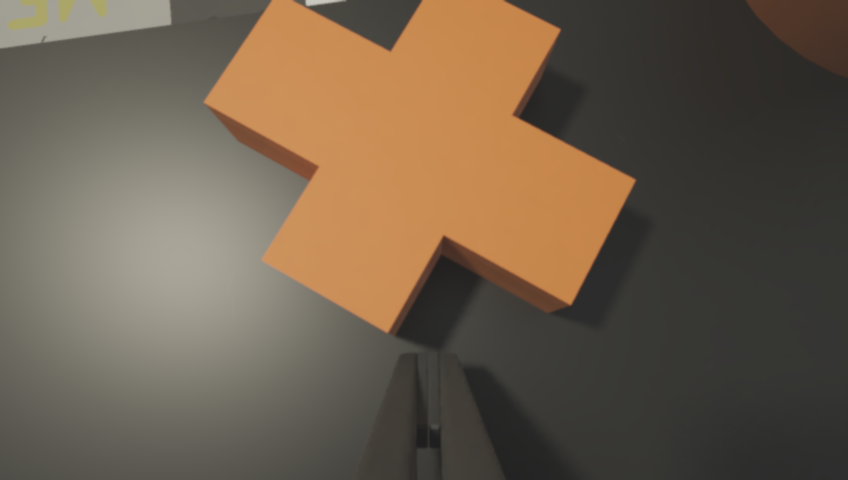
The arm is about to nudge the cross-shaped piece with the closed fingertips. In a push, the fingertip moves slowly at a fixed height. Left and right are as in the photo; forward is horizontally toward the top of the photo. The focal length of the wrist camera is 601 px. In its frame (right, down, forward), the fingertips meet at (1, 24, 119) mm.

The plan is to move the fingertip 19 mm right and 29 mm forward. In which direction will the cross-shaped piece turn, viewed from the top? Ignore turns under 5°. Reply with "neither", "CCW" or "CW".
CCW

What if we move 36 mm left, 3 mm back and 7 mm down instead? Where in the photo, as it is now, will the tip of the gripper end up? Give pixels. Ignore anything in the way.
(257, 377)

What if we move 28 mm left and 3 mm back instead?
(285, 374)

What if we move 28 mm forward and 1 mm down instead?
(428, 222)

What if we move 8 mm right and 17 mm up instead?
(475, 362)
